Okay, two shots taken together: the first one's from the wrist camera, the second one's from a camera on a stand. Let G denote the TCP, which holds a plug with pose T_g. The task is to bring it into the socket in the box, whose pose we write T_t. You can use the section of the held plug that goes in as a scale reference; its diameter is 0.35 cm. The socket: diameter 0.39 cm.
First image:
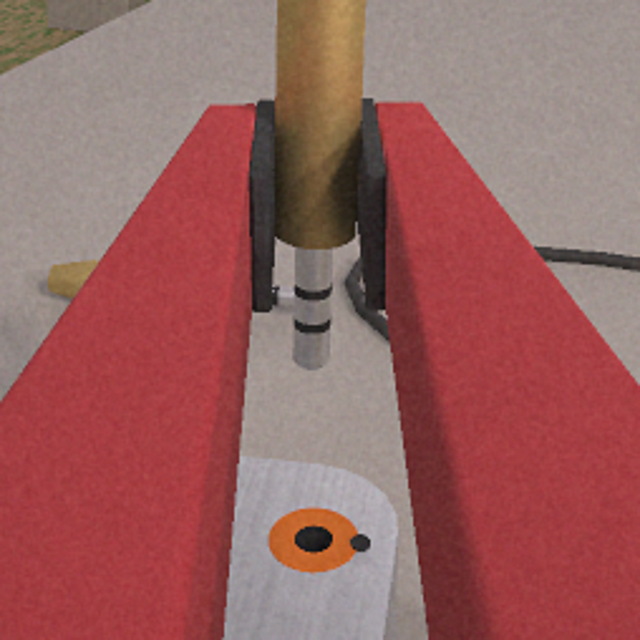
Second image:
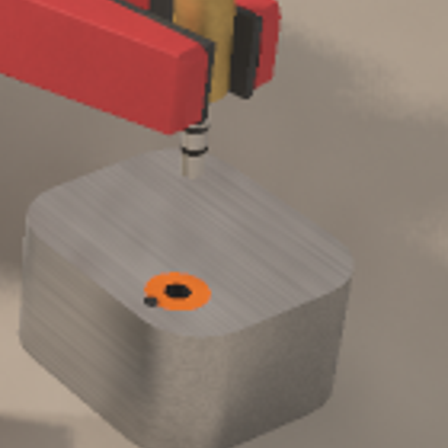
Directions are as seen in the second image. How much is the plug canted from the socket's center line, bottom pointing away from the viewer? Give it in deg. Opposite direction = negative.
1
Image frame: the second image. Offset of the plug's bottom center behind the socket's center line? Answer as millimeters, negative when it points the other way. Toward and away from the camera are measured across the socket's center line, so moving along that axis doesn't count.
0
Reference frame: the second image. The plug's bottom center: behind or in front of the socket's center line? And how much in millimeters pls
0 mm
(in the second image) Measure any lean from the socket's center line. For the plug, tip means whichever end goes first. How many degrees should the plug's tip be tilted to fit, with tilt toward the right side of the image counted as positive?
-2°
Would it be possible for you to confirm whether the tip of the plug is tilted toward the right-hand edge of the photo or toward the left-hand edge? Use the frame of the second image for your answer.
It is tilted toward the right-hand edge.
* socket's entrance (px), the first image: [313, 539]
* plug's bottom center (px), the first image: [310, 362]
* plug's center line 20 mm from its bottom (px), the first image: [316, 169]
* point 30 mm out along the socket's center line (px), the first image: [310, 268]
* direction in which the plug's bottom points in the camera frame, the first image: [-0.02, 0.96, 0.29]
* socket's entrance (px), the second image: [177, 291]
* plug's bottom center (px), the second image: [191, 174]
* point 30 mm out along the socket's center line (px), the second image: [198, 113]
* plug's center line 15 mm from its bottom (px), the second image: [198, 82]
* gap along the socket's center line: 20 mm
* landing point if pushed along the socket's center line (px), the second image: [177, 291]
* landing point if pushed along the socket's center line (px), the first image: [313, 539]
